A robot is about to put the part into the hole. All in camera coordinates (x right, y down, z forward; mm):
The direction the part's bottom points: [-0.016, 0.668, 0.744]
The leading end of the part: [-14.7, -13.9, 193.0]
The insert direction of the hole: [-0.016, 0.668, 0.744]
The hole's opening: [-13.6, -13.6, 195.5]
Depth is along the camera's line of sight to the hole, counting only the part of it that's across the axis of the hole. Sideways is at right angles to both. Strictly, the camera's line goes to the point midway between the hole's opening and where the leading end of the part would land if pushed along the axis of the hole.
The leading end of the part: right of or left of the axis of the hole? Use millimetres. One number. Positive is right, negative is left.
-1.2

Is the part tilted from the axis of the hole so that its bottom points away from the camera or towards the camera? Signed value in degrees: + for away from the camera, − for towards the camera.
0

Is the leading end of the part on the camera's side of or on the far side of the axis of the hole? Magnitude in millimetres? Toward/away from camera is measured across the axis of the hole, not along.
camera's side, 1.3 mm
